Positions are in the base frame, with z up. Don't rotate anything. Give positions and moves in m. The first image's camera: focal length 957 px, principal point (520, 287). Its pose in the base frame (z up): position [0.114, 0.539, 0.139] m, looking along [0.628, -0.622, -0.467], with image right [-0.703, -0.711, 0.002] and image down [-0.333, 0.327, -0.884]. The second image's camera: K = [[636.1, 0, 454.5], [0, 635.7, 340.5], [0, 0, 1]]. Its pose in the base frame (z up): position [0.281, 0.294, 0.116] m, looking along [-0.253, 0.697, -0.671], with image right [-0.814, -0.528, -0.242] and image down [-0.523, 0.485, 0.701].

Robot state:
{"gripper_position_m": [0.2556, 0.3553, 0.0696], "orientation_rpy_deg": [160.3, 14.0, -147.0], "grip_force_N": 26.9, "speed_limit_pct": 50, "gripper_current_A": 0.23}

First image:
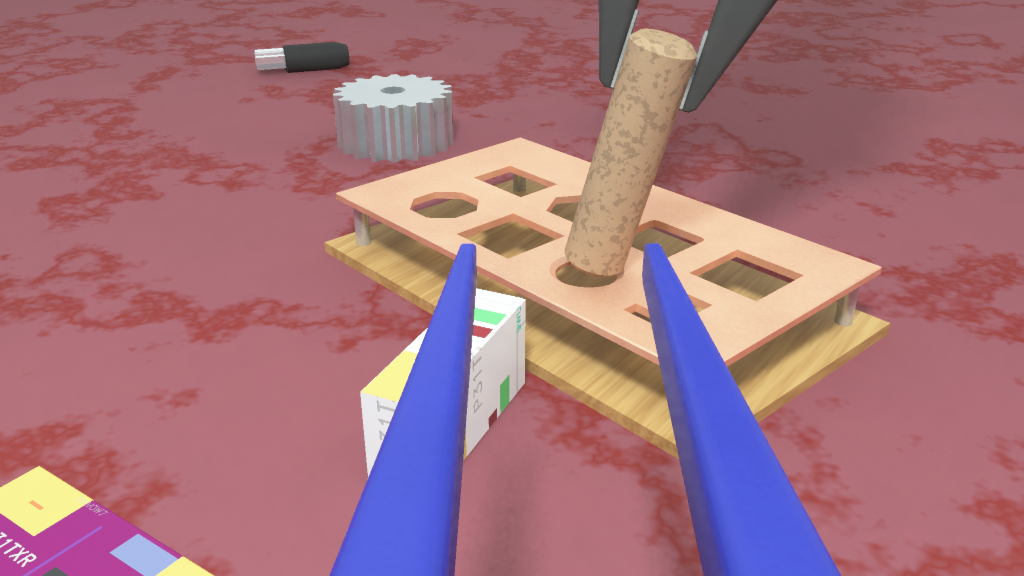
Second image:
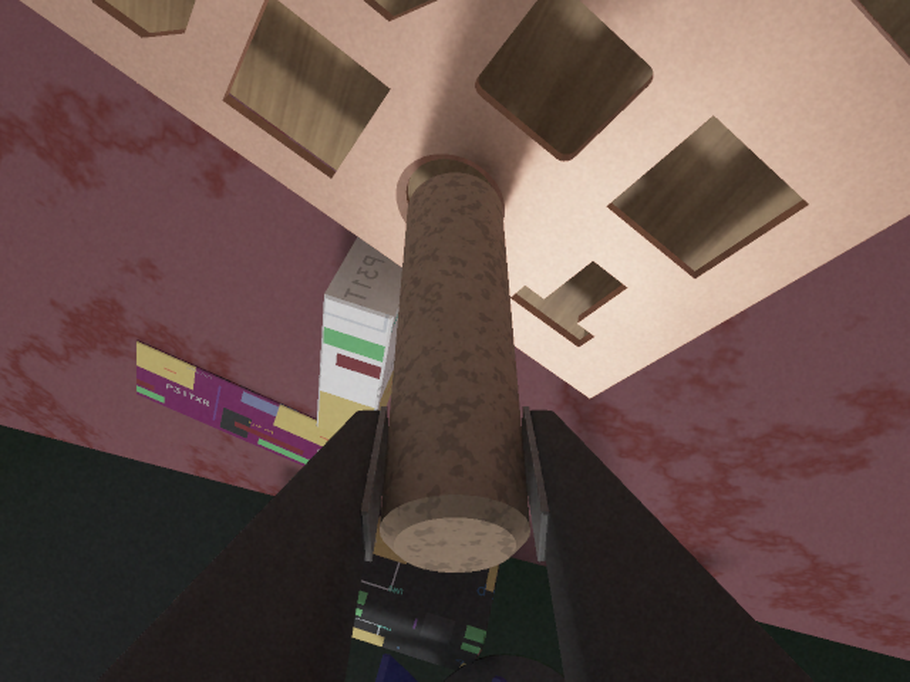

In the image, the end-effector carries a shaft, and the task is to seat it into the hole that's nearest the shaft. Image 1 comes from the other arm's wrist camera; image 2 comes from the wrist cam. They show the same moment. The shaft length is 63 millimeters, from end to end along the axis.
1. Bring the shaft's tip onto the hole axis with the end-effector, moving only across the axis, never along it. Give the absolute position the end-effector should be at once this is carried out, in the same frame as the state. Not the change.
[0.2565, 0.3566, 0.0696]
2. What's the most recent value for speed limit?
50%
